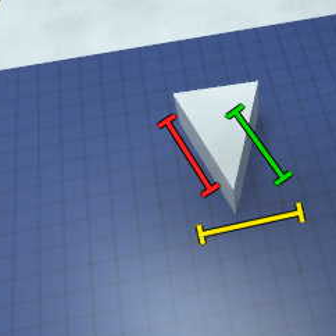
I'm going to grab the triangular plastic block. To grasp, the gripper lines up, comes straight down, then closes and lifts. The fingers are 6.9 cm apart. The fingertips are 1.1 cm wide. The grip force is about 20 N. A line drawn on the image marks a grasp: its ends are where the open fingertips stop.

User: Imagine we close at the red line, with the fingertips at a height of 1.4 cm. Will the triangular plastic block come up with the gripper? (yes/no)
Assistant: no
